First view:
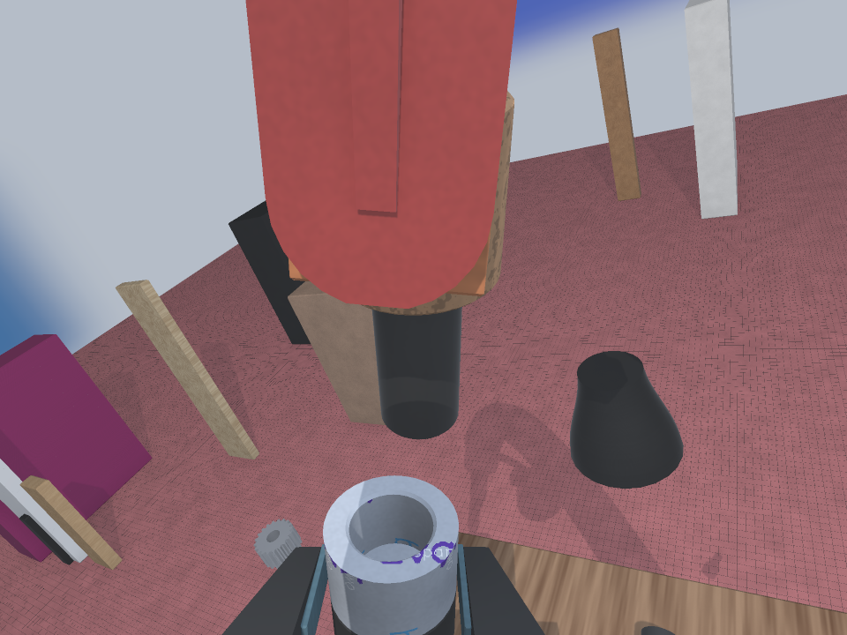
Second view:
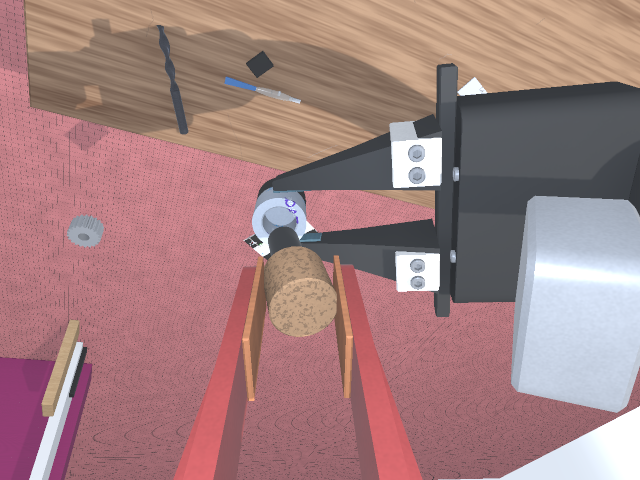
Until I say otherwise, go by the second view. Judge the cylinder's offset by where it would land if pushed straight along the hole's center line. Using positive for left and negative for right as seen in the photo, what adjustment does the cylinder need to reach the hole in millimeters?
+1.7 mm
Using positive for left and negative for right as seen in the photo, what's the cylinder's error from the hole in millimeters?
-1.7 mm
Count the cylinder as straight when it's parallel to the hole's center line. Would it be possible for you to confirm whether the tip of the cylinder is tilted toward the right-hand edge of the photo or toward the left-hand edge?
It is tilted toward the left-hand edge.
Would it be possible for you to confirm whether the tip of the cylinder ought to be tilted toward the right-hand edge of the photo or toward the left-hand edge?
It ought to be tilted toward the right-hand edge.
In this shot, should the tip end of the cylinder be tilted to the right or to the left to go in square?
It should be tilted to the right.
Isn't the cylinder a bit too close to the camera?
Yes
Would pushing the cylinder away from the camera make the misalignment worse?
No
